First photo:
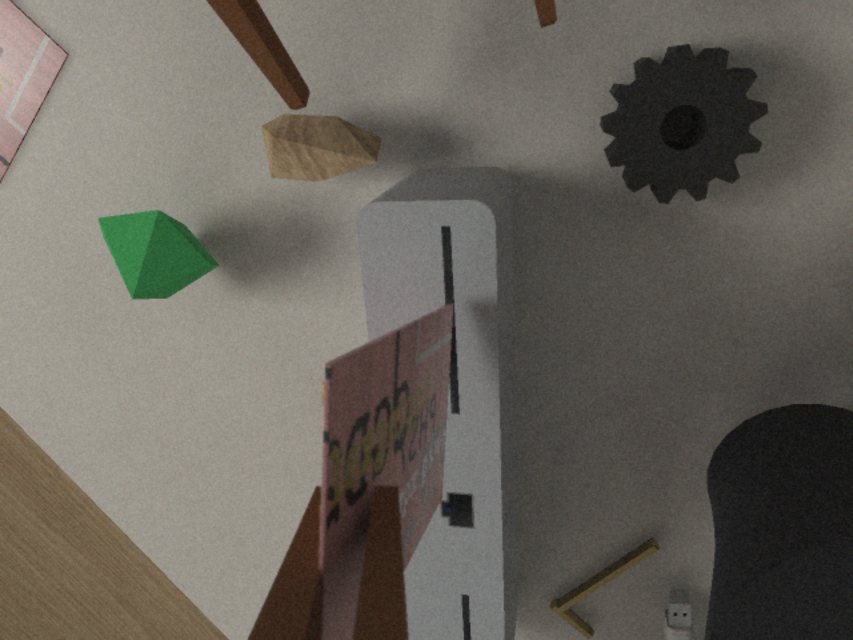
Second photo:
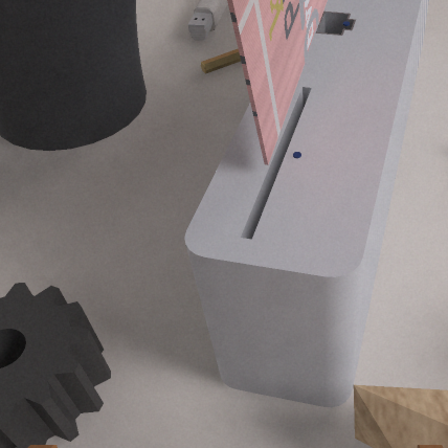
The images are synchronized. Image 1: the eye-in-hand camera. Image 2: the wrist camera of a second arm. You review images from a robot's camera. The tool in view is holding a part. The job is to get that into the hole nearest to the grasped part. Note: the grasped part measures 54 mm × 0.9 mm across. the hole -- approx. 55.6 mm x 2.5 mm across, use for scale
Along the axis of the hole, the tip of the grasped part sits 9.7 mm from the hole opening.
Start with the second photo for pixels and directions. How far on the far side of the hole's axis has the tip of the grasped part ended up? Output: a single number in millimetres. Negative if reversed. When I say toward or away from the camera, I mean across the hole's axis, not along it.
+18

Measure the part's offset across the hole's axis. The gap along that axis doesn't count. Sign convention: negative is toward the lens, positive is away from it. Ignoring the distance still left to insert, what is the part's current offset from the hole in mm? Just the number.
18

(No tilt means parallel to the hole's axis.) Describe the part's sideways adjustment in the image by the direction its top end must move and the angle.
Right, 3.4°

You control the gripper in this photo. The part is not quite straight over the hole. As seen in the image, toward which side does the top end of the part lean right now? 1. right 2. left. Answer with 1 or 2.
2

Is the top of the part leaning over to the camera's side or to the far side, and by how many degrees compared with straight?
To the camera's side, 15.1 degrees.

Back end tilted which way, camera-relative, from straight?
Toward the camera.

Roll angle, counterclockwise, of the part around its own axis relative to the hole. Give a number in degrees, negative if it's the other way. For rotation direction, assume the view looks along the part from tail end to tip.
-3.3

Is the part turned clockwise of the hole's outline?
Yes.
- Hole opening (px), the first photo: [451, 325]
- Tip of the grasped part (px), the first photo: [446, 402]
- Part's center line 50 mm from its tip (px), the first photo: [394, 466]
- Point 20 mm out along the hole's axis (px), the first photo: [437, 357]
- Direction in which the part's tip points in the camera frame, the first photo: [0.23, -0.11, 0.97]
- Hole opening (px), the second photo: [280, 153]
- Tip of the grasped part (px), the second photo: [299, 73]
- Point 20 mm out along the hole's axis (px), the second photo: [275, 75]
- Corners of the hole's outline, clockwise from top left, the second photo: [302, 86], [311, 87], [251, 239], [240, 237]
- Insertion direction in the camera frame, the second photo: [0.03, 0.63, 0.78]
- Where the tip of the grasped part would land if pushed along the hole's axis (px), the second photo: [300, 108]
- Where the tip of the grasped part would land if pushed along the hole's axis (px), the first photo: [452, 385]

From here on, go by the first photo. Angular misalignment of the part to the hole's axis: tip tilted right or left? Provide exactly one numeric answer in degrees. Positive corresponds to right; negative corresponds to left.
+6.4

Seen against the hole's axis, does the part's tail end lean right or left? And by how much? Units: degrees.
Left, 6.4°

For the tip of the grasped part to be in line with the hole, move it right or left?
Left

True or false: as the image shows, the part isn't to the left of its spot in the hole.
True
